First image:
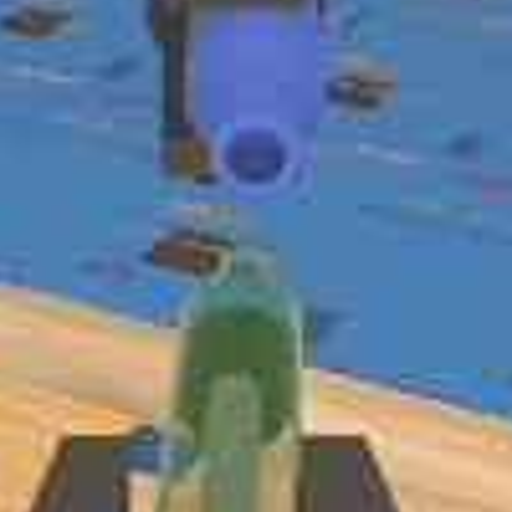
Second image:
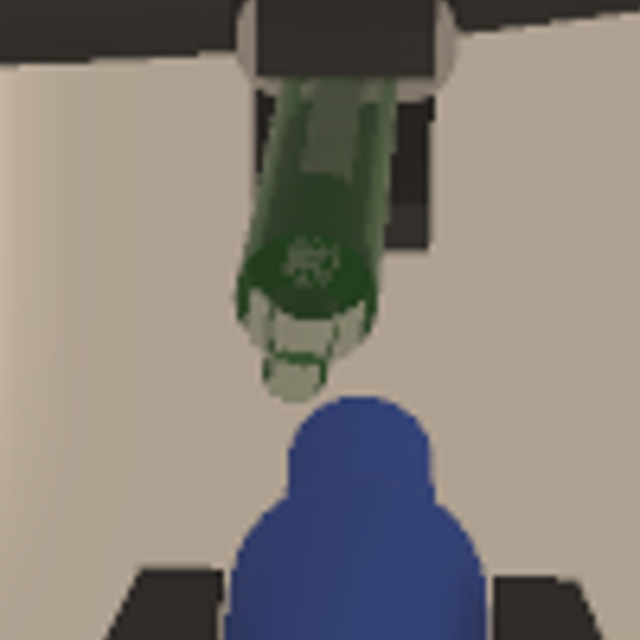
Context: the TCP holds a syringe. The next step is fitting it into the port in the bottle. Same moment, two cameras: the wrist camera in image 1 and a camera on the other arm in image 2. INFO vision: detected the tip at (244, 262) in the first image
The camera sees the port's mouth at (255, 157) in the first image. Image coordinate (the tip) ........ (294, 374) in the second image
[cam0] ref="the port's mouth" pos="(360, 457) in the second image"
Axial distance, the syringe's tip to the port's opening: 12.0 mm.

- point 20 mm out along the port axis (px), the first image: (257, 258)
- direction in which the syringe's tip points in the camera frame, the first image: [0.01, -0.20, 0.98]
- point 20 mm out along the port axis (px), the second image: (364, 305)
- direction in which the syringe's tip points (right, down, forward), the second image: [-0.05, 0.23, -0.97]
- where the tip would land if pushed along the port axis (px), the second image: (287, 470)
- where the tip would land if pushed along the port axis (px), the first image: (244, 201)
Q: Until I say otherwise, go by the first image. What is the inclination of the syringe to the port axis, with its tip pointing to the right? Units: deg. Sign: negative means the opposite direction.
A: 2
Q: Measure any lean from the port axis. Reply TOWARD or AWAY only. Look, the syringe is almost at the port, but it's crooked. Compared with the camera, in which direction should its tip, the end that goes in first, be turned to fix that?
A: TOWARD
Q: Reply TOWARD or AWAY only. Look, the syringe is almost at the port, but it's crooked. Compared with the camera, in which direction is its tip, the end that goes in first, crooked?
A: AWAY
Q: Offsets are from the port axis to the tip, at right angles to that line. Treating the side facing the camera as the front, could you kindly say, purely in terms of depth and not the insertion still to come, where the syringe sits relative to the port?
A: Behind it
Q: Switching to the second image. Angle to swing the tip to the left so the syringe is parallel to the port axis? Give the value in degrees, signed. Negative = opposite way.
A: -2
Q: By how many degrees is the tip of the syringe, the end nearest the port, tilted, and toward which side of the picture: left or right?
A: 2° to the left
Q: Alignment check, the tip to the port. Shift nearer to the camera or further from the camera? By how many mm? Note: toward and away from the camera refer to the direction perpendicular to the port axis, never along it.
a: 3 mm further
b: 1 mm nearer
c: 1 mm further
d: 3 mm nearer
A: b
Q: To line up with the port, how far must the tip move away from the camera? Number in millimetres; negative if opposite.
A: -1
